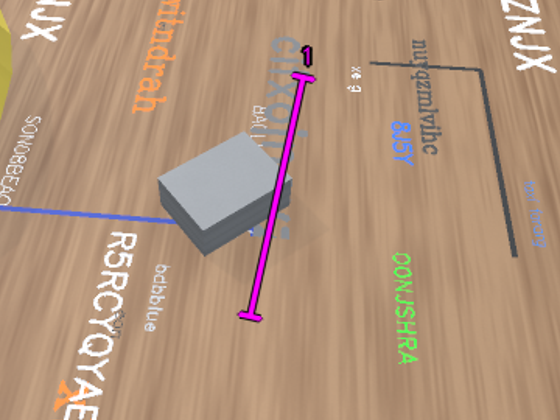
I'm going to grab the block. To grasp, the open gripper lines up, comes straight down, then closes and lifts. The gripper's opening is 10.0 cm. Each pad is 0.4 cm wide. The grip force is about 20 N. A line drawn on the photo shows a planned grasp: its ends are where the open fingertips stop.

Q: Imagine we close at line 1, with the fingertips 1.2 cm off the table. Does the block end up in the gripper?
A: No.
